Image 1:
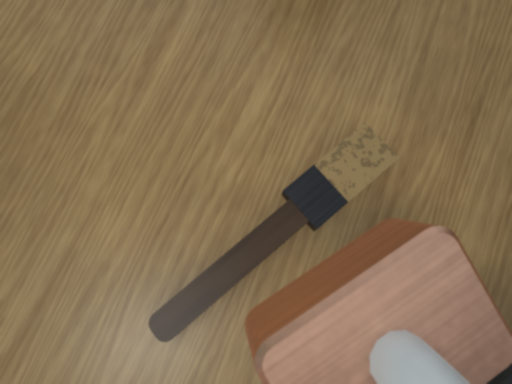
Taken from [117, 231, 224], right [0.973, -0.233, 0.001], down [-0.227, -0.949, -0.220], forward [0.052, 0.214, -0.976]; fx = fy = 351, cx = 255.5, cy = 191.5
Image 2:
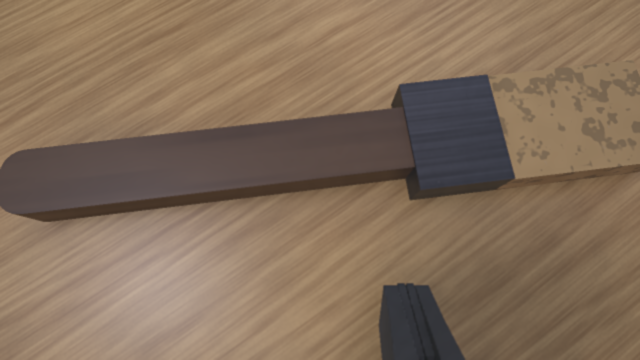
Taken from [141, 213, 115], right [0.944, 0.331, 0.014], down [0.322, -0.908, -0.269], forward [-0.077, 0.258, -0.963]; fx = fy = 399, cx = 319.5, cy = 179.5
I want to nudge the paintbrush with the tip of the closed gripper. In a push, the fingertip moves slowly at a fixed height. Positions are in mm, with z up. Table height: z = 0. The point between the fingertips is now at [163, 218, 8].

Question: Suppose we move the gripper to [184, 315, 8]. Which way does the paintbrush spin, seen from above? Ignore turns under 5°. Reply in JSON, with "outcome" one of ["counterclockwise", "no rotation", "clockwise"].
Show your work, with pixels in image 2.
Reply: The push goes from [401, 302] to [552, 23].
In image 2, it goes mostly up.
The center of mass is at [376, 146].
The push's line passes right of the center of mass.
Pushing up, right of the center of mass, turns it counterclockwise.
Answer: {"outcome": "counterclockwise"}
